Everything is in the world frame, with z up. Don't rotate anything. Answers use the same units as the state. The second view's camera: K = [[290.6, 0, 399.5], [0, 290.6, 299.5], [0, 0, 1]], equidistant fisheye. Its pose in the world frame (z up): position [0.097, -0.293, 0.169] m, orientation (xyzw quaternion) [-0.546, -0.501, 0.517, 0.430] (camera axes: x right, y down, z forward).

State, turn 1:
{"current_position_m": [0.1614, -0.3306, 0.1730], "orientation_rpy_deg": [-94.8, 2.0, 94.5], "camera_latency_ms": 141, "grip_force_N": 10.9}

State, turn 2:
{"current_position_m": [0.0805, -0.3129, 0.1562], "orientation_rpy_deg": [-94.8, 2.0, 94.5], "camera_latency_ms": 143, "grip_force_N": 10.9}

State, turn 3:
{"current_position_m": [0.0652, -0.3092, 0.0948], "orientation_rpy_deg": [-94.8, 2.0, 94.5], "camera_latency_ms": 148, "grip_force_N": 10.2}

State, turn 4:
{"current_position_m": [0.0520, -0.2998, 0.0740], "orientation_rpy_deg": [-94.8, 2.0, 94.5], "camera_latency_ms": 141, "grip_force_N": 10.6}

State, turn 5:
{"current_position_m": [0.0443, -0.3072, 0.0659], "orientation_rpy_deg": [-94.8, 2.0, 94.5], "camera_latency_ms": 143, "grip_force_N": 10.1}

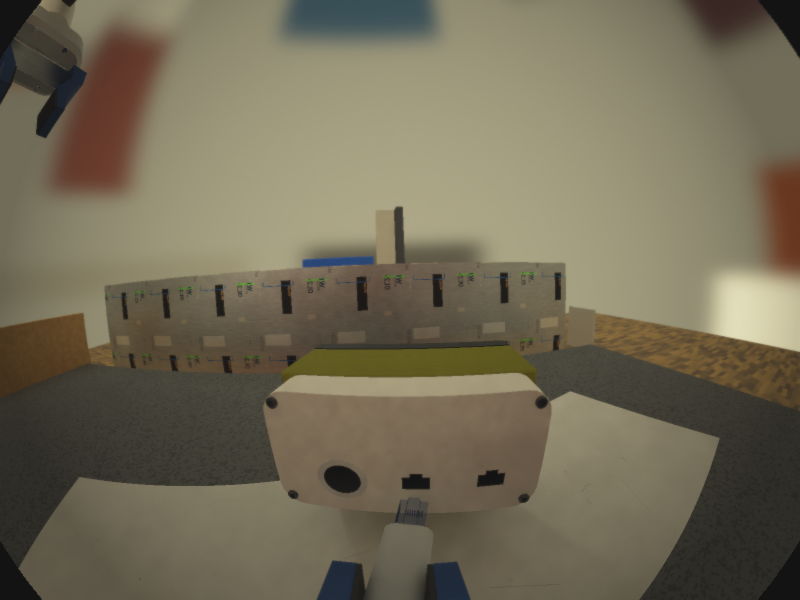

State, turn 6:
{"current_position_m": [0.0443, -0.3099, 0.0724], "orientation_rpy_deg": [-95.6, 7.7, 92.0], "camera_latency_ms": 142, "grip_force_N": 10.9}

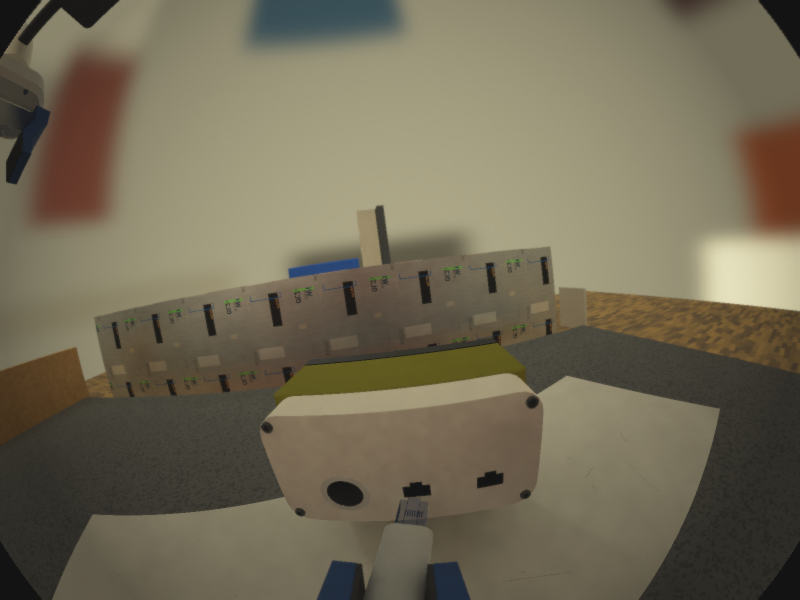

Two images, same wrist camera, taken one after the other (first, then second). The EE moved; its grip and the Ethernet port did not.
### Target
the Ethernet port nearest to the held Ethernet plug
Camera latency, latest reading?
142 ms

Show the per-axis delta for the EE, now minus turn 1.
[-0.1171, 0.0207, -0.1006]

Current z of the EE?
0.0724
